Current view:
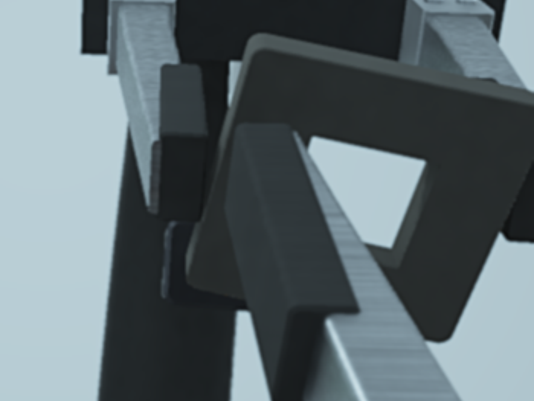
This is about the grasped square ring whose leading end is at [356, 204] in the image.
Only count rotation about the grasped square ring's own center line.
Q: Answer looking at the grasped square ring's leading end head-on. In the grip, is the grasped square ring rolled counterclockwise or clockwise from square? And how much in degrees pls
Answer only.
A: clockwise, 10°

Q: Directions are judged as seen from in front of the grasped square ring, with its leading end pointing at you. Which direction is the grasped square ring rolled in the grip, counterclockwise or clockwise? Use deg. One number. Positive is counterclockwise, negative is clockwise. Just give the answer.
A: -10
